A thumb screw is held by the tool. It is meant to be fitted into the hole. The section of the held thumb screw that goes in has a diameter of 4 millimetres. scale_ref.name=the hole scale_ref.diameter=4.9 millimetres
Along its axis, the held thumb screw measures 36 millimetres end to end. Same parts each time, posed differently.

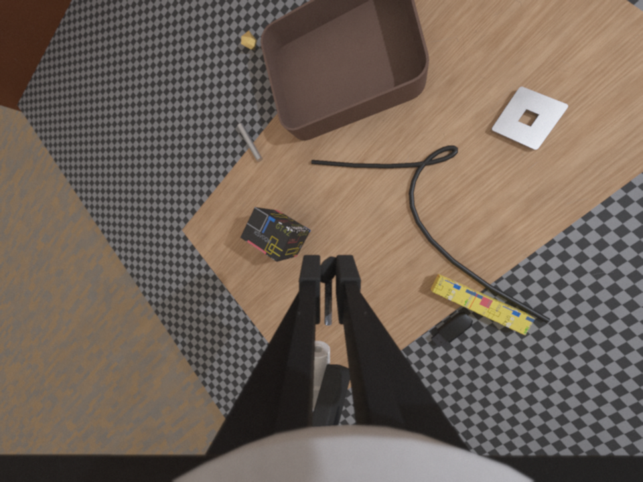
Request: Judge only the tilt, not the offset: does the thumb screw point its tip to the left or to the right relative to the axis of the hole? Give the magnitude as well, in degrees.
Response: 0°
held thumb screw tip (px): (328, 323)

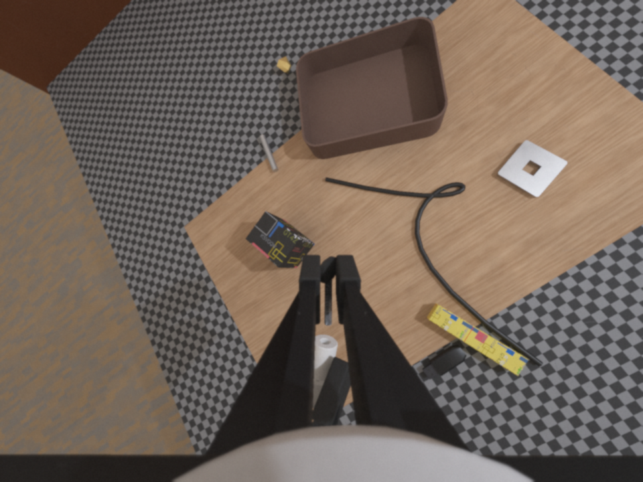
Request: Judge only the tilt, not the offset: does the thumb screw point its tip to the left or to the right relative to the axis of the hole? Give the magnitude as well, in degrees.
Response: 8° right
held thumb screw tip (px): (328, 323)

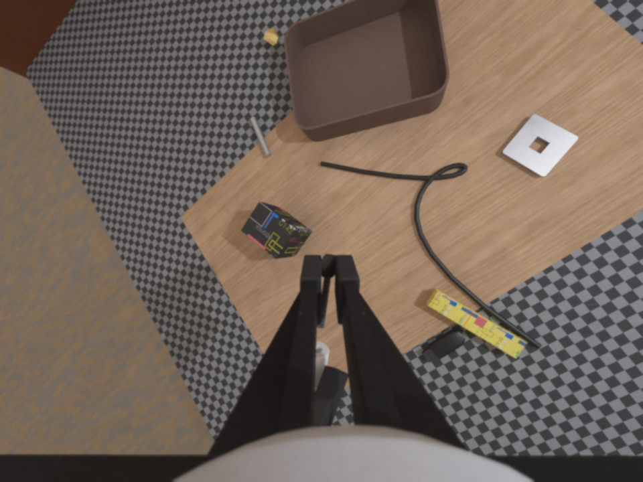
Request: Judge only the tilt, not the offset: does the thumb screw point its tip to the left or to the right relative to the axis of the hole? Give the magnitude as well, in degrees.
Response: 1° left
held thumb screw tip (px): (320, 327)
